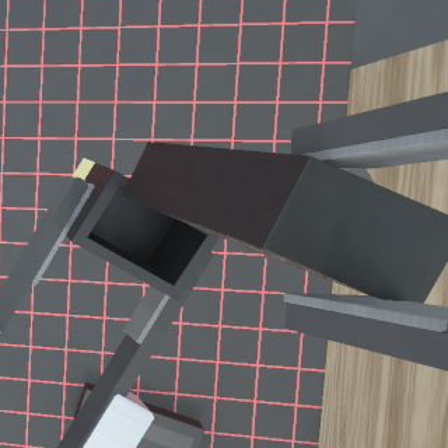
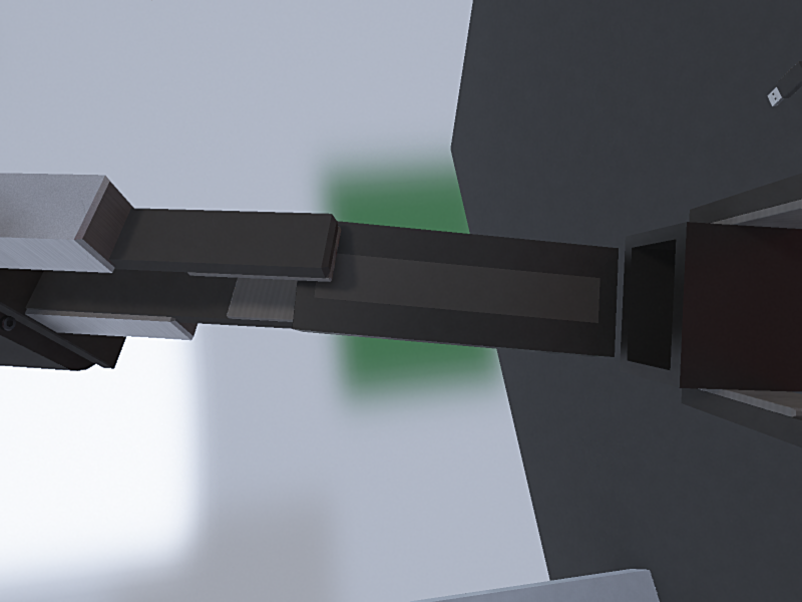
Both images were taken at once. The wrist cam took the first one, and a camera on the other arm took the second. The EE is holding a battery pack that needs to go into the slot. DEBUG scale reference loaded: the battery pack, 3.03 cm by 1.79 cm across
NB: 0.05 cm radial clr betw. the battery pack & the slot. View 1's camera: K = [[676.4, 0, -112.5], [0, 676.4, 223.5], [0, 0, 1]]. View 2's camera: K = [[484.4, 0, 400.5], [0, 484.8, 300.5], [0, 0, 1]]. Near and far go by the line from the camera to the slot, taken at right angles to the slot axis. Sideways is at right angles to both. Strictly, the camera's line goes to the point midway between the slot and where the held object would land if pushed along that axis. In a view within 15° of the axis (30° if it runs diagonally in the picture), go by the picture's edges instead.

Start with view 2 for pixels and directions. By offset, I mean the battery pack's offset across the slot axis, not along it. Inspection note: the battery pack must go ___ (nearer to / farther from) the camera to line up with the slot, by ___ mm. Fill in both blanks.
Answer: Nearer to, 17.7 mm

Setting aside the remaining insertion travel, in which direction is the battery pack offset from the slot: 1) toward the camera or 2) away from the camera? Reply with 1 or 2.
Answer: 2

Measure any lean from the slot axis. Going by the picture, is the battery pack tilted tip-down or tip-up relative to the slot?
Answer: tip-down

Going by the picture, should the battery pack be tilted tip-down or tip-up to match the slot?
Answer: tip-up

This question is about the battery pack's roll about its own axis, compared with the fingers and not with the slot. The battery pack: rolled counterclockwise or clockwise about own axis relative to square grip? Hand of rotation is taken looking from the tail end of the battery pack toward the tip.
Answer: Clockwise

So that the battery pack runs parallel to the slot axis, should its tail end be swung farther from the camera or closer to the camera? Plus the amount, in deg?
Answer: Closer, 2 deg

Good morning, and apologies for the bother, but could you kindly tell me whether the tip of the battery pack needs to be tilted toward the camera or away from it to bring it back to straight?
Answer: Away

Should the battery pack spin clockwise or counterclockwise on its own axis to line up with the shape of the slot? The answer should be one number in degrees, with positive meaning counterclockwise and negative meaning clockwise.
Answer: -6

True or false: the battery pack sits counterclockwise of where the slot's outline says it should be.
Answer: True.

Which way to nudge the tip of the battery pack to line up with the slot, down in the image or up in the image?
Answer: Up

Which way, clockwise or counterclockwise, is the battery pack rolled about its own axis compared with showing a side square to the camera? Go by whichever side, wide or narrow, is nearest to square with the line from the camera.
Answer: Counterclockwise

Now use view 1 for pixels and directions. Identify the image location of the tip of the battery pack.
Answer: (180, 188)

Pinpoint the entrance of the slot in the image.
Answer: (146, 236)

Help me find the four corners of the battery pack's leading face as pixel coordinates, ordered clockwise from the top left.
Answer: (147, 141), (239, 180), (212, 234), (121, 195)

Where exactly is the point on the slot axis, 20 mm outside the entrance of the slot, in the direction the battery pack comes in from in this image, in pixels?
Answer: (165, 249)

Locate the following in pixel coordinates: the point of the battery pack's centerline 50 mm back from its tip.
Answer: (261, 209)

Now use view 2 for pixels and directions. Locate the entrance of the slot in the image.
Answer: (649, 304)

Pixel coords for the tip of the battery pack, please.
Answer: (601, 305)

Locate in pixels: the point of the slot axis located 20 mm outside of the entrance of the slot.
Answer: (574, 301)

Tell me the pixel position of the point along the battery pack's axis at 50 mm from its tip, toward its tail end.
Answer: (432, 289)

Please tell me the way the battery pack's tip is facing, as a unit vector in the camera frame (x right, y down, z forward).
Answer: [1.00, 0.09, 0.04]

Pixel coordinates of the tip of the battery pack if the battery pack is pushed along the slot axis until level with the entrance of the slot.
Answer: (613, 305)

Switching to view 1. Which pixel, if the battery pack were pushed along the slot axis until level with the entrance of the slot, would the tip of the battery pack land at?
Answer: (176, 186)
